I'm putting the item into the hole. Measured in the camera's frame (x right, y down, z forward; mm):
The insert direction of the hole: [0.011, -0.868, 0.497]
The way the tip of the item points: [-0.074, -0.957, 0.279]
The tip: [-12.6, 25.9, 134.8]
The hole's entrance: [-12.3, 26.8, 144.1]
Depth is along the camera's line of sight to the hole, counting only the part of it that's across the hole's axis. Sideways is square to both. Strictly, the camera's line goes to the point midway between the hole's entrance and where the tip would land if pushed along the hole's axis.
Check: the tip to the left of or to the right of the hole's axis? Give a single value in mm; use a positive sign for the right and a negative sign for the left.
-1

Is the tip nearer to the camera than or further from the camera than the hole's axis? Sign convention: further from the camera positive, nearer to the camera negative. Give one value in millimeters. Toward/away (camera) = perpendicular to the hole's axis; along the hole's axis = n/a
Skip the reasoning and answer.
-8

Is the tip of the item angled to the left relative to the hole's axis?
Yes

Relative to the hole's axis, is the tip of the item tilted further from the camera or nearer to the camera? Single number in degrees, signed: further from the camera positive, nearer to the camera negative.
-13.0
